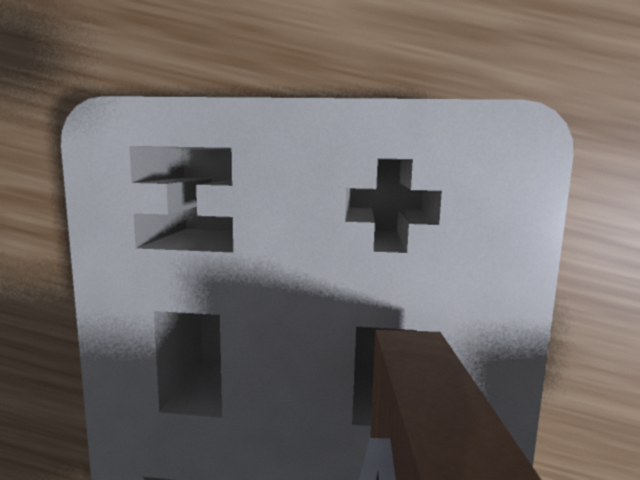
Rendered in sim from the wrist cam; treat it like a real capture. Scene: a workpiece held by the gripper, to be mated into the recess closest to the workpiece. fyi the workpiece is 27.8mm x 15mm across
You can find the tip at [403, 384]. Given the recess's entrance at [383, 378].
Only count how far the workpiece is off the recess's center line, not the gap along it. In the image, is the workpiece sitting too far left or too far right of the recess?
Right

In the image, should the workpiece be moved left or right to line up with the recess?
Left

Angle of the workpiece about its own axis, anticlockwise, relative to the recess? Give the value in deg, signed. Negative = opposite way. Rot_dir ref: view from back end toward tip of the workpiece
0

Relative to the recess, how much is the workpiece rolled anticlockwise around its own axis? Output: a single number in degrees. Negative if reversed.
0

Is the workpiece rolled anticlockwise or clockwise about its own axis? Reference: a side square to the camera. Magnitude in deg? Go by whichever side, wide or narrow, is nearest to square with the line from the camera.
Clockwise, 21 deg

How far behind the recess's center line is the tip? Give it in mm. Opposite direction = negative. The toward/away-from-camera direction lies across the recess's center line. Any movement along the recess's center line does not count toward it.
-3.6

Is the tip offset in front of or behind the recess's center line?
In front

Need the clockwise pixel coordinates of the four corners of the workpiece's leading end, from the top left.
[378, 331], [435, 333], [428, 434], [373, 433]

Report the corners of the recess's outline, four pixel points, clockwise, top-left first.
[355, 326], [416, 329], [410, 429], [352, 424]

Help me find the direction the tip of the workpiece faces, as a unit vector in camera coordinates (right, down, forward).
[0.01, -0.18, 0.98]

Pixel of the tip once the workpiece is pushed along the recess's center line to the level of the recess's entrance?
[400, 364]

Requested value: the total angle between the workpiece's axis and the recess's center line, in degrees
5 deg
